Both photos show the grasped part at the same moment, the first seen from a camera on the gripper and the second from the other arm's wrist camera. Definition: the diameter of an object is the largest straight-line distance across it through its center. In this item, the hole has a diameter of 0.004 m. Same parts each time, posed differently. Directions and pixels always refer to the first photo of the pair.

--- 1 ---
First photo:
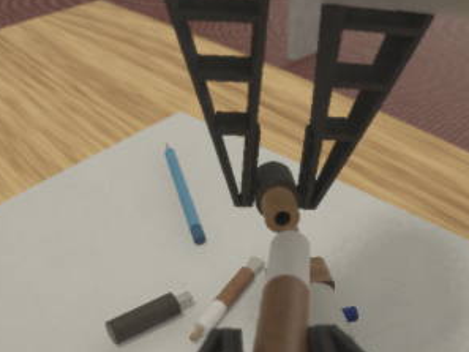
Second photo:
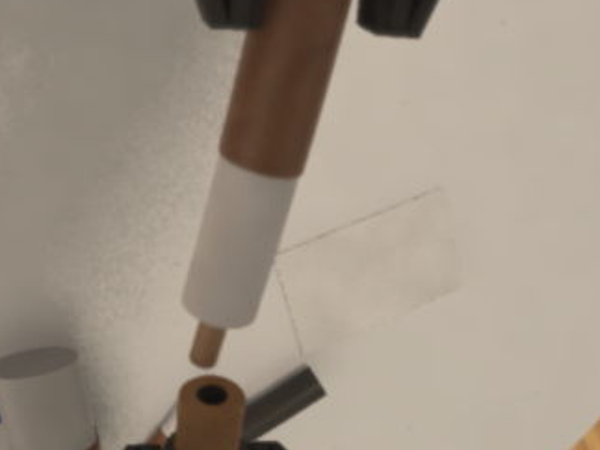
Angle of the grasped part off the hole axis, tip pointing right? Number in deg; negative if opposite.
9.7
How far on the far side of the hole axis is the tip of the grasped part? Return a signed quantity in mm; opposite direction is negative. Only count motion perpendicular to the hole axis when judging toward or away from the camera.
0.9
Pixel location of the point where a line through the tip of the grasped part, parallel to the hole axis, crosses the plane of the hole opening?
[288, 220]
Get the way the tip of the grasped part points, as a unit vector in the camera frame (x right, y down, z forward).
[0.18, -0.37, 0.91]

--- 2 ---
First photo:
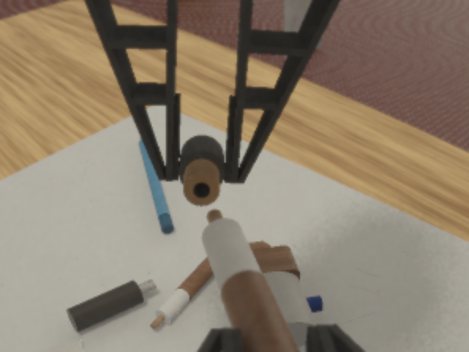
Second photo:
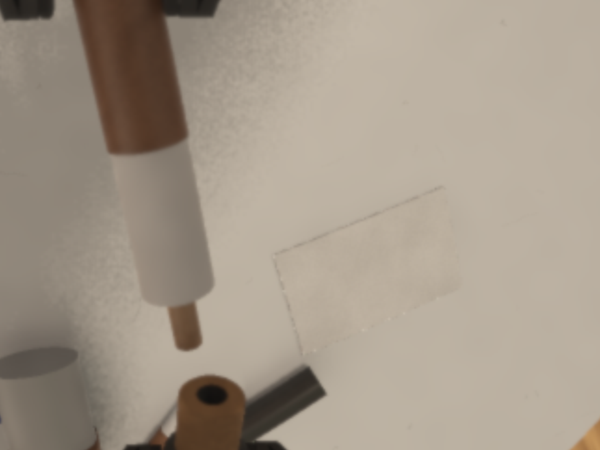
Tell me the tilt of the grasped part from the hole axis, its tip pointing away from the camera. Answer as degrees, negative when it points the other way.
-6.5
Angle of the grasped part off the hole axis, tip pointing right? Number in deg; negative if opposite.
-11.6
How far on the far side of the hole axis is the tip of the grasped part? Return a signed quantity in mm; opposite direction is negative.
3.7
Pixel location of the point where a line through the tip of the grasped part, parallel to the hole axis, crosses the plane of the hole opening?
[213, 205]
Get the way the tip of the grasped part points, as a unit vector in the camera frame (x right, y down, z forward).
[-0.20, -0.47, 0.86]

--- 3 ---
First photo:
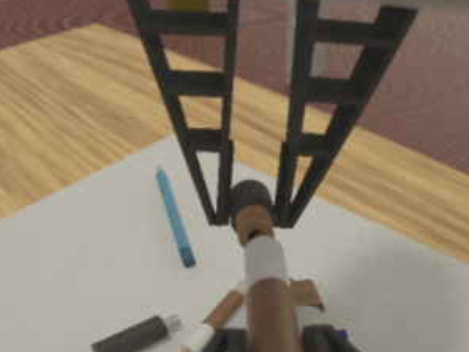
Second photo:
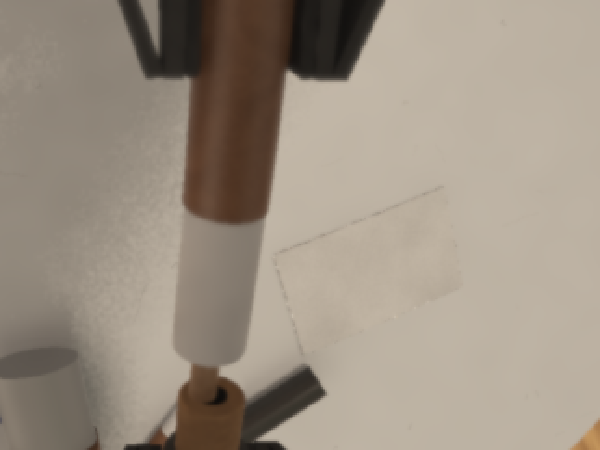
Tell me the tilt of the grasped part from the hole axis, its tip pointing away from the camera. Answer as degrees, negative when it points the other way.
0.6
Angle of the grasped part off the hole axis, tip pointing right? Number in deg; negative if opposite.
1.9
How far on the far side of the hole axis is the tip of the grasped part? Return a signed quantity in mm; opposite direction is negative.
0.3
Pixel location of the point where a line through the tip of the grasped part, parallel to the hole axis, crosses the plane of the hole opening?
[261, 237]
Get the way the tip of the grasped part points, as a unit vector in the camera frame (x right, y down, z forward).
[0.04, -0.33, 0.94]

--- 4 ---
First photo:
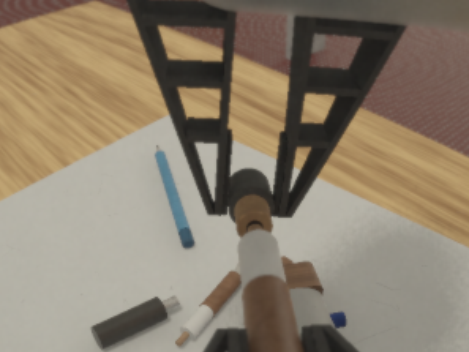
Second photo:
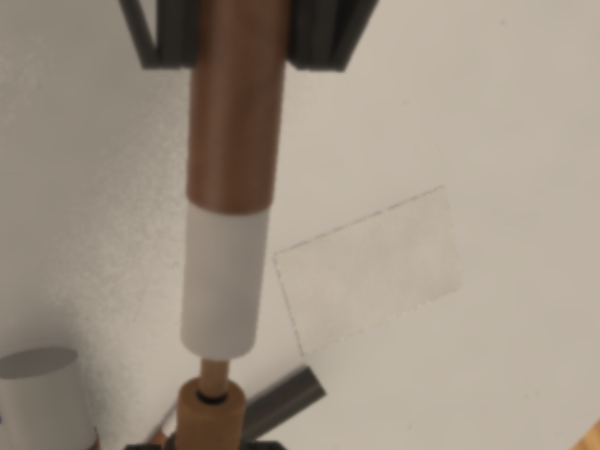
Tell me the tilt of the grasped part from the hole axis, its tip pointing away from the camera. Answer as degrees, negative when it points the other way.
0.0
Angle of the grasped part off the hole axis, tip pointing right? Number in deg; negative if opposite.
0.0
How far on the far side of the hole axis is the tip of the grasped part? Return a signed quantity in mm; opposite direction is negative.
0.0
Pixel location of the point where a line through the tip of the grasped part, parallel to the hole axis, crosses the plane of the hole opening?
[254, 228]
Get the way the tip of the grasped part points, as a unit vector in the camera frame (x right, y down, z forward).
[0.00, -0.38, 0.93]
